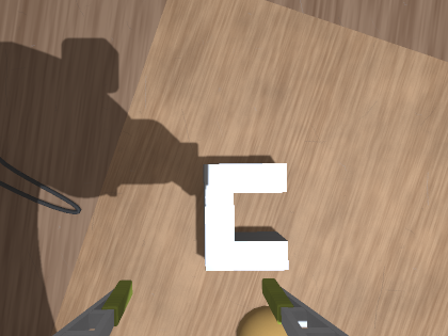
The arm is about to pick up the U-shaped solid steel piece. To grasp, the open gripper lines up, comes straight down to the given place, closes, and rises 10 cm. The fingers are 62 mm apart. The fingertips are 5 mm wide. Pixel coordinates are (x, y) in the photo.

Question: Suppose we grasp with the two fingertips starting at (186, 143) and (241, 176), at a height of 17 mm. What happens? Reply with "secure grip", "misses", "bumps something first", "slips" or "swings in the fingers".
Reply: bumps something first
